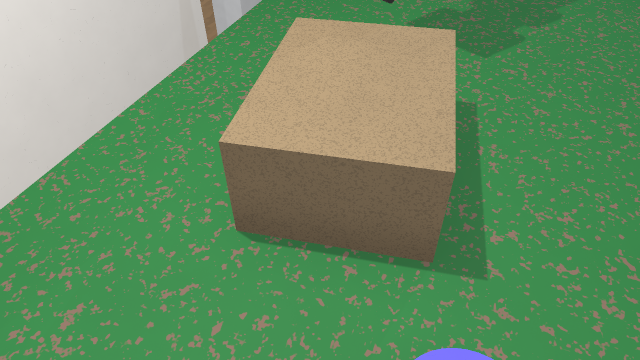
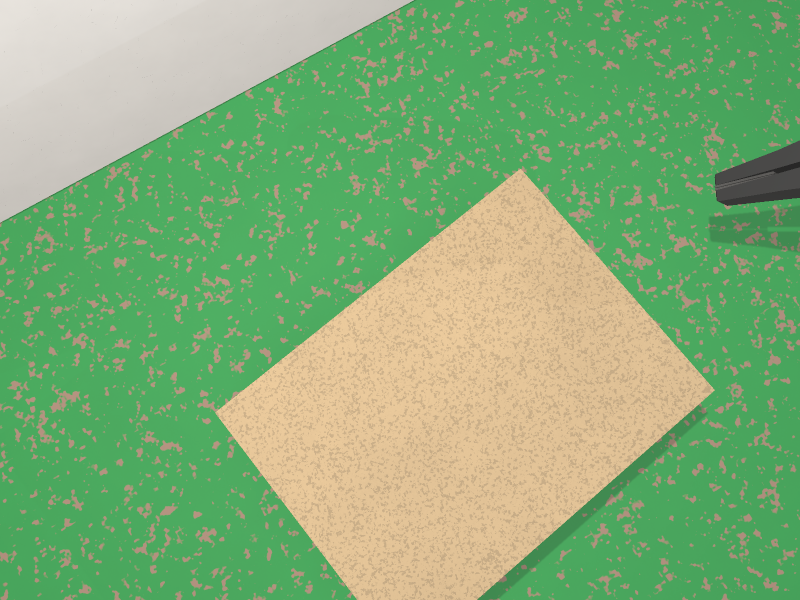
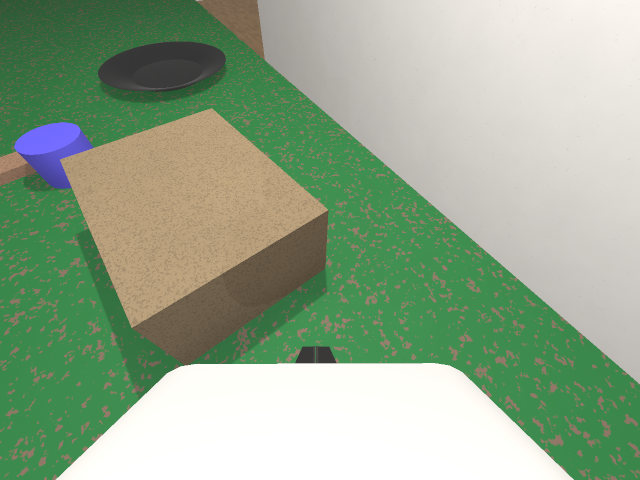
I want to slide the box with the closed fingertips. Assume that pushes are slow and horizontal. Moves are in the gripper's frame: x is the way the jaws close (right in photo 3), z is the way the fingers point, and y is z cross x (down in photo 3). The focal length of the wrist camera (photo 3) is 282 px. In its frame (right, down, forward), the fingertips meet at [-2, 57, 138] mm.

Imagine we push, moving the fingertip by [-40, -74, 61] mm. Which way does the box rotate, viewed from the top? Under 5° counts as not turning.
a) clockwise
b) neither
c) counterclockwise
c

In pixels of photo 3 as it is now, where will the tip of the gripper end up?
[258, 212]

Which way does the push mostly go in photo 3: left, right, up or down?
up

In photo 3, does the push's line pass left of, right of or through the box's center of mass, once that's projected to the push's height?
Right of it

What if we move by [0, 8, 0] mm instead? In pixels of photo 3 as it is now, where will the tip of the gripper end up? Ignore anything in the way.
[315, 371]

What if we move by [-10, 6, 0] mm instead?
[294, 367]

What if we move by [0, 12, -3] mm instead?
[314, 383]
